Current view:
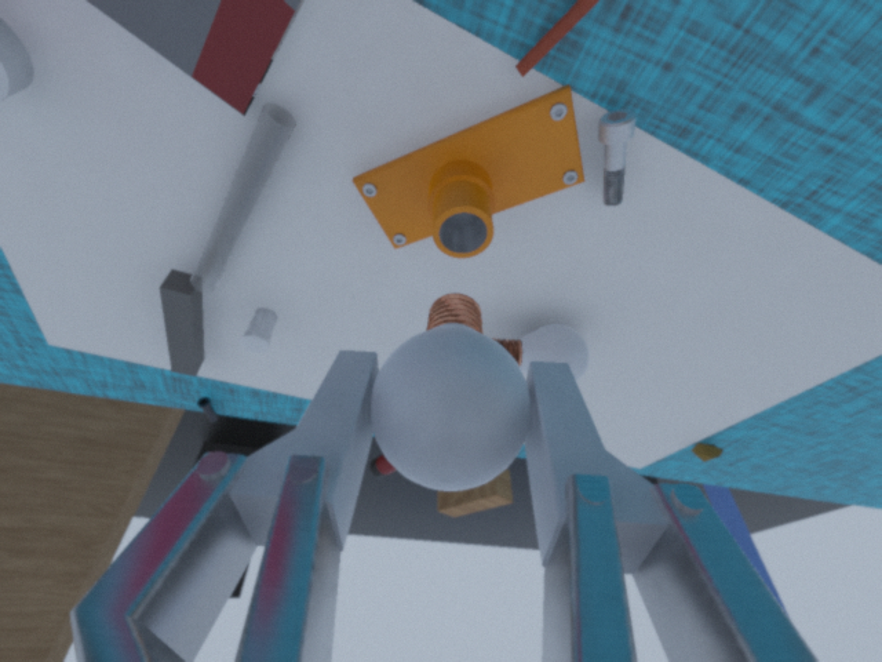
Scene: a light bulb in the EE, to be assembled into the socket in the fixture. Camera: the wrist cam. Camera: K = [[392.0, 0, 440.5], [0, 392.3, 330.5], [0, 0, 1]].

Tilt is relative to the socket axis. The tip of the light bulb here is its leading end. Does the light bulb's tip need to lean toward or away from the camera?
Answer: It needs to lean toward the camera.

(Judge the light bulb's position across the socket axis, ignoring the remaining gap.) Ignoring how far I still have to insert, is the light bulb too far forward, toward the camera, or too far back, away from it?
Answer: It's too far back.

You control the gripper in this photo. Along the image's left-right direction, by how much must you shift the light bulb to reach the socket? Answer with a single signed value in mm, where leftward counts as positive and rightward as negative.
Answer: -4.0 mm

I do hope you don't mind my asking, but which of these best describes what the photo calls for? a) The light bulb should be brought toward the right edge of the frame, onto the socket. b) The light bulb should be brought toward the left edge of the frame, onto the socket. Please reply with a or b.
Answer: a

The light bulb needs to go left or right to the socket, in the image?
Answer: Right

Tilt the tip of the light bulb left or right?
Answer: Left
